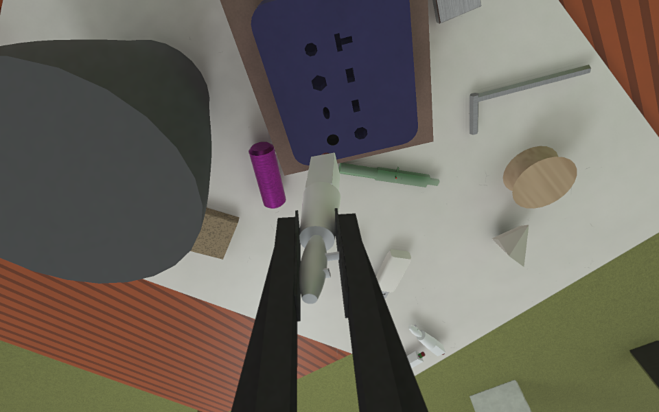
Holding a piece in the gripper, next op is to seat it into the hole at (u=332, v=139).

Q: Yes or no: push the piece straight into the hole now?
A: No. Swing the piece's rear end 7 degrees right and 2 degrees away from the camera, pivoting on its leading end. Shift the piece 3.7 mm right and 5.3 mm away from the camera. Then guide it straight in.
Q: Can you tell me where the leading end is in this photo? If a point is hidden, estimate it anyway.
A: (326, 157)
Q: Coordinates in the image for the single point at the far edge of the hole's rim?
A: (333, 145)
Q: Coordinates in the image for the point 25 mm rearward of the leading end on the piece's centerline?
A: (322, 194)
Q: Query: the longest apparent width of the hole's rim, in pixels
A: 12
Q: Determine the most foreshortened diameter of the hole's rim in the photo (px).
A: 11
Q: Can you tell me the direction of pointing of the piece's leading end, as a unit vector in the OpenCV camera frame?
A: [0.05, -0.60, 0.80]
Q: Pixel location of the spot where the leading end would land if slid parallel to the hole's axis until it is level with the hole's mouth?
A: (323, 130)
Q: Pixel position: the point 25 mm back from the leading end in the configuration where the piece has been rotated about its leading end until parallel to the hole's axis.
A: (331, 195)
